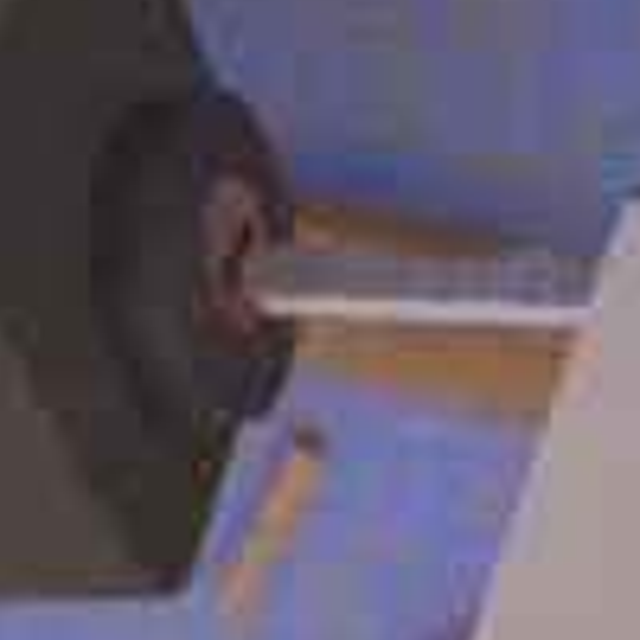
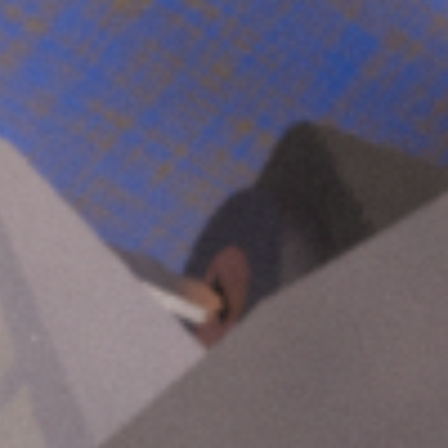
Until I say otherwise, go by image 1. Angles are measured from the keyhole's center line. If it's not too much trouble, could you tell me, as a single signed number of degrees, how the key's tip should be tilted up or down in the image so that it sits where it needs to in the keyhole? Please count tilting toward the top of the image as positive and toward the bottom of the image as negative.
-8°
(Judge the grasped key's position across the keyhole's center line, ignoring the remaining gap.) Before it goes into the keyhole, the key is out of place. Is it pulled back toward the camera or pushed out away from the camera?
Pulled back
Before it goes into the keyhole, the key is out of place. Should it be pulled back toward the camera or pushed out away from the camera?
Pushed out
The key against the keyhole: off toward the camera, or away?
toward the camera
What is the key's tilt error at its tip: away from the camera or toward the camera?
The tip is off by 6° toward the camera.
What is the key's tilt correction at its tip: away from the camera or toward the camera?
The tip needs 6° away from the camera.
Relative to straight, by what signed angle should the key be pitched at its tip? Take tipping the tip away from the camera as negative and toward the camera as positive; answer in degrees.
-6°
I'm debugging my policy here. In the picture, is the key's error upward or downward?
Downward
